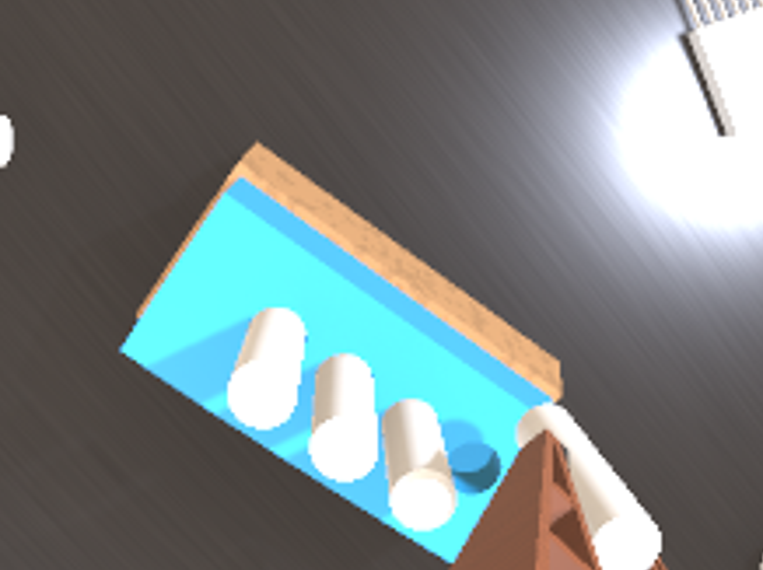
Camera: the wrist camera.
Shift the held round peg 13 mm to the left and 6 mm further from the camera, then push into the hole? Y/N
No. Tilt the held round peg's back end 3.2 degrees to the left and 3.5 degrees nearer to the camera, pivoting on its tip. Then make that move, and slide it straight in.
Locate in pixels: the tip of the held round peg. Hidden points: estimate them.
[542, 429]
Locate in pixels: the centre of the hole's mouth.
[473, 468]
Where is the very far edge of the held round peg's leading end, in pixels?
[550, 448]
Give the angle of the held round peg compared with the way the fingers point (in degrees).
15.1 degrees
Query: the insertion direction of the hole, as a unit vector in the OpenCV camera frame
[-0.23, -0.31, 0.92]
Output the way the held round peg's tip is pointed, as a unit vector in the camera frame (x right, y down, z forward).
[-0.30, -0.34, 0.89]
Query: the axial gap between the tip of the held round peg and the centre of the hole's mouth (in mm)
11 mm
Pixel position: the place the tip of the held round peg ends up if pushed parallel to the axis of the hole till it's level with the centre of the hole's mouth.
[530, 406]
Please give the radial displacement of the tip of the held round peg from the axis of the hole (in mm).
14 mm
